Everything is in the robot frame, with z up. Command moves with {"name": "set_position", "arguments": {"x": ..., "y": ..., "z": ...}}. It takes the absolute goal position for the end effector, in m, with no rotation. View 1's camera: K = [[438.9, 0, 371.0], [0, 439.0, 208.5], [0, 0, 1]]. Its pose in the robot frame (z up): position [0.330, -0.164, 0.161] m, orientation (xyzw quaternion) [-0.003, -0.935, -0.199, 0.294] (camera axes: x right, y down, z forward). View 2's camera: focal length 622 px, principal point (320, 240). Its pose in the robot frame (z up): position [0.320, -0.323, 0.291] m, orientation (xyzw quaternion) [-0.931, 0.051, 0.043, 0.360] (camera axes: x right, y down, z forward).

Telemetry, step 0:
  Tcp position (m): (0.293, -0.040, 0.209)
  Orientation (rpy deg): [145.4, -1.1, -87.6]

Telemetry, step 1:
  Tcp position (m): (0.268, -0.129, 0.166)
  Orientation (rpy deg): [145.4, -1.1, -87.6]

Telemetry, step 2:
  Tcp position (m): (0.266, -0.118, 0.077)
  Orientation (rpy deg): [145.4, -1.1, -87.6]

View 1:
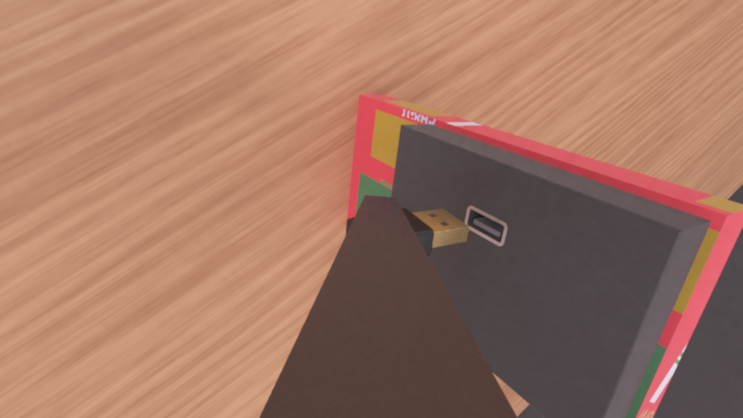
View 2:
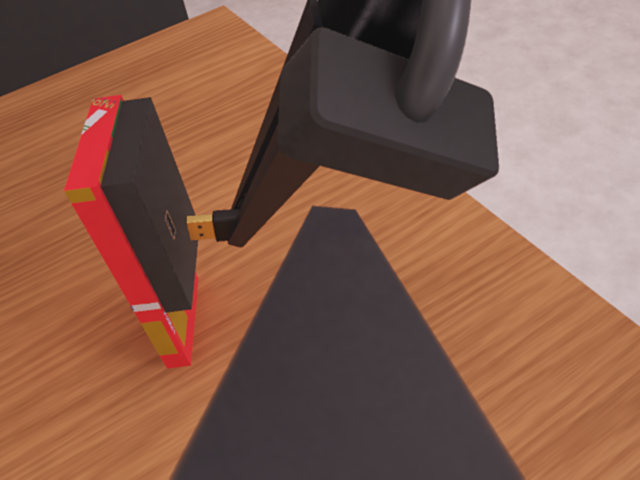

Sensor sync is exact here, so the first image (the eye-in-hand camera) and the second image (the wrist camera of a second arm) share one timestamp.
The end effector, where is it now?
(0.266, -0.118, 0.077)

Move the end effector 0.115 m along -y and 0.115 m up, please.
{"name": "set_position", "arguments": {"x": 0.266, "y": -0.233, "z": 0.192}}
